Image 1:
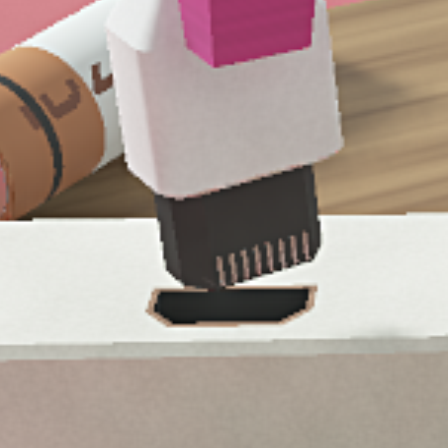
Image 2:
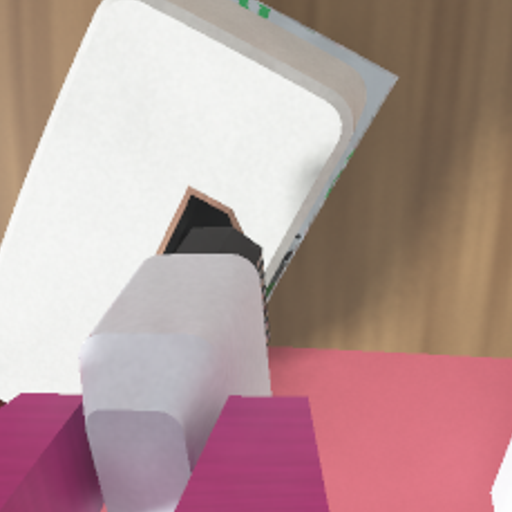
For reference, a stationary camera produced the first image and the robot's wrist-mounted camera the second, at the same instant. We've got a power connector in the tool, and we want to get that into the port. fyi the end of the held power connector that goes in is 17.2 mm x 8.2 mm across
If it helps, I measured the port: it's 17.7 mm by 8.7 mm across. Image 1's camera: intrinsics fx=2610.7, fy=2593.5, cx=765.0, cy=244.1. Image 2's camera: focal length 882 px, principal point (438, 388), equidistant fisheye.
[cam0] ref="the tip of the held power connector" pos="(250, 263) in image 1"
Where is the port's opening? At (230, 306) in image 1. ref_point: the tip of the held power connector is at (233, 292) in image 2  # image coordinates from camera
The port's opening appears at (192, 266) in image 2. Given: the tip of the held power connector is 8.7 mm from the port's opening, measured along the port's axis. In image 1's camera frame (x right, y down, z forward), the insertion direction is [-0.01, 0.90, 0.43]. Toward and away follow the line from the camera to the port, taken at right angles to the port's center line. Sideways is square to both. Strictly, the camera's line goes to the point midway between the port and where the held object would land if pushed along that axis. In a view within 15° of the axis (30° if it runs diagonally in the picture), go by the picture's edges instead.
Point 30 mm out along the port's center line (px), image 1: (209, 68)
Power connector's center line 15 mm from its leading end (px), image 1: (234, 143)
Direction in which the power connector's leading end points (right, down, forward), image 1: [0.03, 0.89, 0.45]
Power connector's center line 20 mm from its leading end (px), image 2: (191, 379)
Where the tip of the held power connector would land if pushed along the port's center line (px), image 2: (247, 266)
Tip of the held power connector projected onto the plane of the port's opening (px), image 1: (256, 330)

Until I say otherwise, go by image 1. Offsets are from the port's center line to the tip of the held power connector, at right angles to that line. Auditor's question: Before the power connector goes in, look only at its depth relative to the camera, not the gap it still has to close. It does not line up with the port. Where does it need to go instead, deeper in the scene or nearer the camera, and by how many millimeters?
Deeper in the scene, 6.9 mm

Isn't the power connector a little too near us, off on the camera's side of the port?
Yes

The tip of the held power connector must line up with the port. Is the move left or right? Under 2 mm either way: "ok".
Left

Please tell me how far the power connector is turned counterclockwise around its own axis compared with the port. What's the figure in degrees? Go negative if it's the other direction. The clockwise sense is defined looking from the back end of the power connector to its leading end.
31

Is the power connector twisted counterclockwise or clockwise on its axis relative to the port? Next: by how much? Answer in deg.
31° counterclockwise
